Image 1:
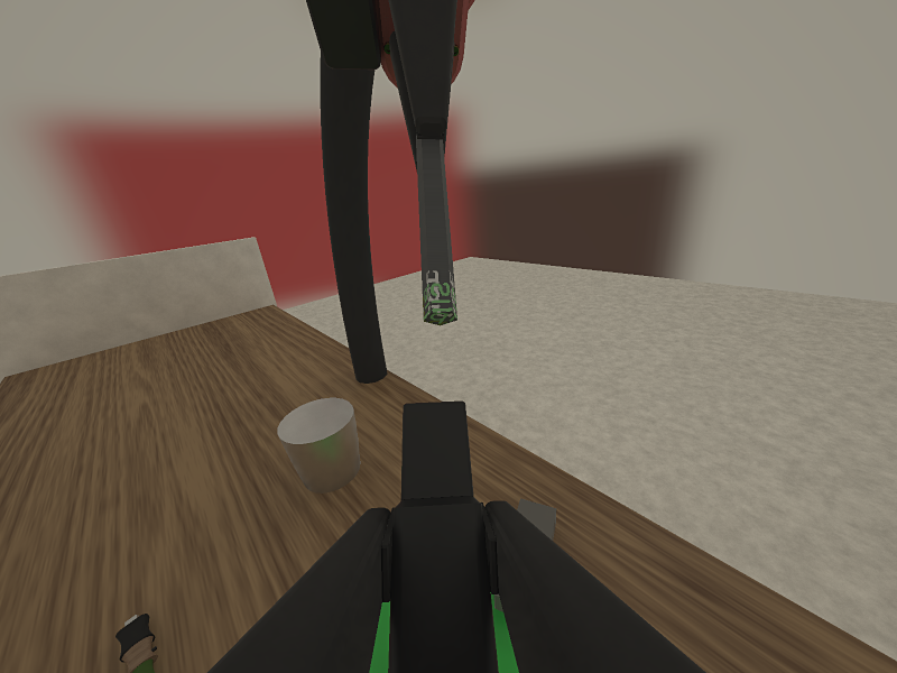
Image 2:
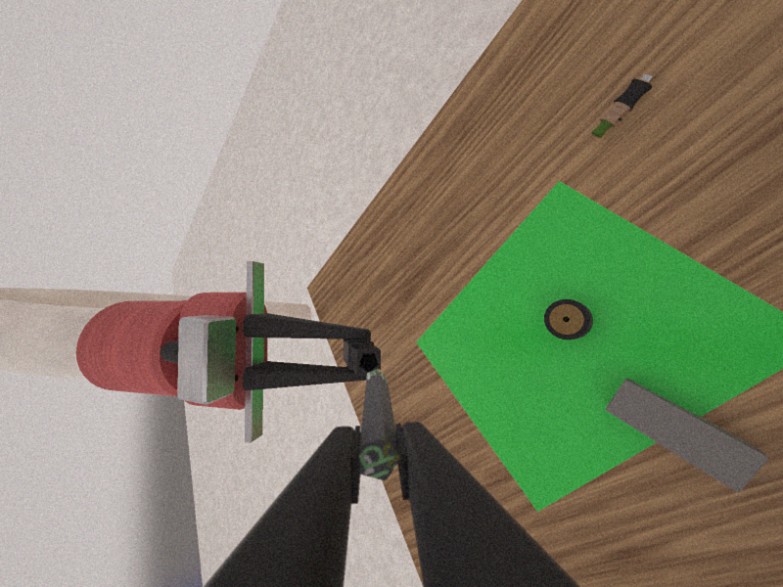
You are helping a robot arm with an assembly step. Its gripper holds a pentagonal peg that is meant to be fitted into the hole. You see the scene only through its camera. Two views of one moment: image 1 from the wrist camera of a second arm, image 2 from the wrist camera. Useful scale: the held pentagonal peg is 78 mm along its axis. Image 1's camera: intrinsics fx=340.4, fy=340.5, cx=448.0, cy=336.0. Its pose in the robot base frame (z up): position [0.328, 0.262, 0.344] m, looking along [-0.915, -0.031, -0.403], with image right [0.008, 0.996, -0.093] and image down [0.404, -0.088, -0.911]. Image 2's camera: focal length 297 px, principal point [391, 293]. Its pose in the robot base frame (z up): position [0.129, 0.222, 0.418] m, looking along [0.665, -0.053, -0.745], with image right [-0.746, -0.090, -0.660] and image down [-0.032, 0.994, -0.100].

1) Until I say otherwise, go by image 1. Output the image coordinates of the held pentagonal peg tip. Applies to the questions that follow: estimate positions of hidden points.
[440, 318]
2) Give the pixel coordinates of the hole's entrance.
[434, 412]
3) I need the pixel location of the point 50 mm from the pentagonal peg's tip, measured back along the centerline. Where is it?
[432, 189]
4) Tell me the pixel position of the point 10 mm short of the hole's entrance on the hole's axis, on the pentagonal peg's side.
[433, 378]
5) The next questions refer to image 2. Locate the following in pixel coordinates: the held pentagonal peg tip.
[376, 379]
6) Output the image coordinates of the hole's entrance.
[368, 362]
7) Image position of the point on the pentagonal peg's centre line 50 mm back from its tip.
[377, 416]
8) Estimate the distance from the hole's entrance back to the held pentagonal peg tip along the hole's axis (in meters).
0.029 m
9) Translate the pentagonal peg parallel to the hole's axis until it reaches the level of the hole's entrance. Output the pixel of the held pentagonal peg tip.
[364, 367]
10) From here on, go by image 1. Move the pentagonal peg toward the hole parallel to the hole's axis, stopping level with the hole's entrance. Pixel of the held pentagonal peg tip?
[445, 408]
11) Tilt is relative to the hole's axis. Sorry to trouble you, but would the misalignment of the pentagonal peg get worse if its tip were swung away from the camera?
Yes
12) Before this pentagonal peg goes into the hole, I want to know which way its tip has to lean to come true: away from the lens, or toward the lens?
Toward the lens
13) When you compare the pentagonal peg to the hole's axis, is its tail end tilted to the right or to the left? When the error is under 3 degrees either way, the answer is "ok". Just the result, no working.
ok
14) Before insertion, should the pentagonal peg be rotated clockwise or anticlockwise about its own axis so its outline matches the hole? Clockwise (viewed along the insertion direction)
clockwise
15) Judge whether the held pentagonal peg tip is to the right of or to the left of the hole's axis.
right
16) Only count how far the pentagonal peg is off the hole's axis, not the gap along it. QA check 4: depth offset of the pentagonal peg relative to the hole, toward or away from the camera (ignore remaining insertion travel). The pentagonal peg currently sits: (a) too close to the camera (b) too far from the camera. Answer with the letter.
a
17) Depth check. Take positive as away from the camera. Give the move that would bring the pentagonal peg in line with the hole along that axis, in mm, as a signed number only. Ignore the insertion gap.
+2
